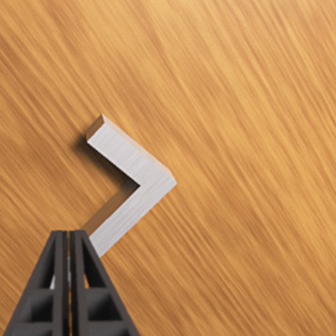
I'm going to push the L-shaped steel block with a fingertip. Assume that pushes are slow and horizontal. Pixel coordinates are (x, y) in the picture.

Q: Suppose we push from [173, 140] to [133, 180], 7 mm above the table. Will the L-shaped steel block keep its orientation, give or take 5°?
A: Yes
